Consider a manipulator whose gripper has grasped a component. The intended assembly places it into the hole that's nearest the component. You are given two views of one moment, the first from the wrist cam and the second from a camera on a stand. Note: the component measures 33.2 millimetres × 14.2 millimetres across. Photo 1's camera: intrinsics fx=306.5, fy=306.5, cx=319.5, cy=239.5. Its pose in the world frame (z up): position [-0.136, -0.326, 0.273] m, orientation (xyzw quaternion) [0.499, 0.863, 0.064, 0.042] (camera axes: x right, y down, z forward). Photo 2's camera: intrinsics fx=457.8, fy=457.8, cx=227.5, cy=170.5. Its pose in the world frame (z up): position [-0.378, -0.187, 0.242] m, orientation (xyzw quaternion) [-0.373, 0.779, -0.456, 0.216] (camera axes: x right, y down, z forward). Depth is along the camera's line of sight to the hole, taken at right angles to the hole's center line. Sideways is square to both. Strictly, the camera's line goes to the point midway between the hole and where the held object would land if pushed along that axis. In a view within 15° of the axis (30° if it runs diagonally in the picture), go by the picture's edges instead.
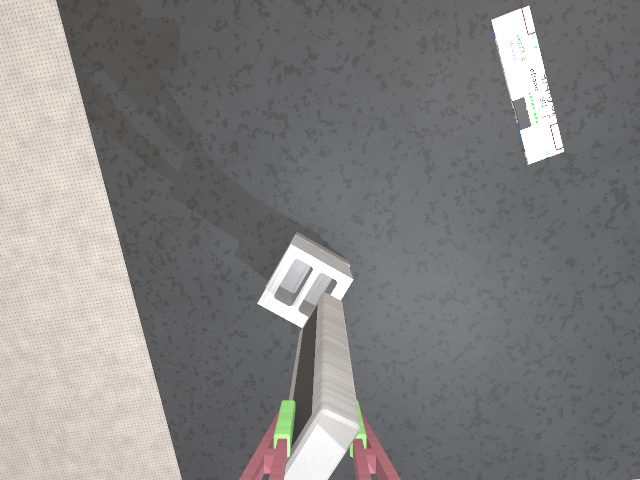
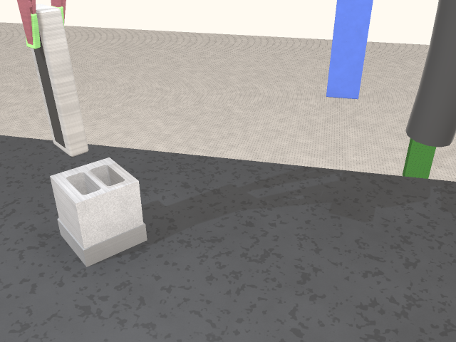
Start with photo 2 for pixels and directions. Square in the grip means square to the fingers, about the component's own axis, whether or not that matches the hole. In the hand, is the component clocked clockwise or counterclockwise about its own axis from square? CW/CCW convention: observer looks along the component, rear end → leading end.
clockwise

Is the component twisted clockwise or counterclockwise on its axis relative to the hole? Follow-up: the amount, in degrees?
counterclockwise, 2°

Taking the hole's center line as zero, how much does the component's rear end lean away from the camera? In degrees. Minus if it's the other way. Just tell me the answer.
2

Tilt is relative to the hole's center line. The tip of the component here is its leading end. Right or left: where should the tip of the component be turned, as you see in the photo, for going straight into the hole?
left

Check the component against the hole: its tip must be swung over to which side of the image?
Left
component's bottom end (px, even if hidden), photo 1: (320, 317)
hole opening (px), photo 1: (317, 296)
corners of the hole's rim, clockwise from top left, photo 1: (320, 271), (338, 281), (315, 320), (296, 310)
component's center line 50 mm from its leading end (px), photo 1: (319, 365)
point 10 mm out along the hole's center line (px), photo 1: (317, 301)
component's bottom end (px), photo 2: (71, 147)
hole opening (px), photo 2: (83, 183)
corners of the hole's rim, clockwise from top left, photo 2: (65, 177), (83, 171), (102, 189), (82, 195)
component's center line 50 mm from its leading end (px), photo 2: (56, 82)
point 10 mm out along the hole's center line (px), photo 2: (81, 171)
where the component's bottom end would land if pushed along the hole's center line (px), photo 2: (77, 183)
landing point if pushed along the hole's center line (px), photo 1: (320, 300)

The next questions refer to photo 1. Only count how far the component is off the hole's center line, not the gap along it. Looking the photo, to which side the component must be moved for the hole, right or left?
Left

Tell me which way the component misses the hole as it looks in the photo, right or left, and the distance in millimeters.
Right, 2.5 millimeters
